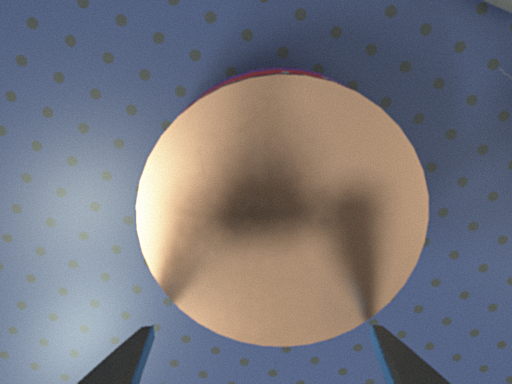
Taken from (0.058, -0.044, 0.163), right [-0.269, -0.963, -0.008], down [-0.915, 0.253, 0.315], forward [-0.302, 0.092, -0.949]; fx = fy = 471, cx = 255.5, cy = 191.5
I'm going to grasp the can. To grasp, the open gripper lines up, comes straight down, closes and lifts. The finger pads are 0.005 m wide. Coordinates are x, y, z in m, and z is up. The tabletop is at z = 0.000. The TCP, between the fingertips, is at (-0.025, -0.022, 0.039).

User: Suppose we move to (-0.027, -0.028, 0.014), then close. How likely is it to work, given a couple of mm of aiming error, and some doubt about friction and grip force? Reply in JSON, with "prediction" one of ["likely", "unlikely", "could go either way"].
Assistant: {"prediction": "unlikely"}

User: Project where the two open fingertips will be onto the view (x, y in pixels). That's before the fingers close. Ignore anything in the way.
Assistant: (187, 287) and (372, 286)

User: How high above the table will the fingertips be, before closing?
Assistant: 0.014 m

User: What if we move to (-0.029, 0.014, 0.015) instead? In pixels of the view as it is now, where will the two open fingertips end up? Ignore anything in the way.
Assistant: (78, 322) and (258, 321)

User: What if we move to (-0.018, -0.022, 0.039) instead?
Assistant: (146, 312) and (365, 311)

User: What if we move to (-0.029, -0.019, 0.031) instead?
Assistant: (153, 327) and (356, 326)

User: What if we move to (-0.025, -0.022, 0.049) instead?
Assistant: (147, 351) and (377, 350)

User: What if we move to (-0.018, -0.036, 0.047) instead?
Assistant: (187, 315) and (419, 314)
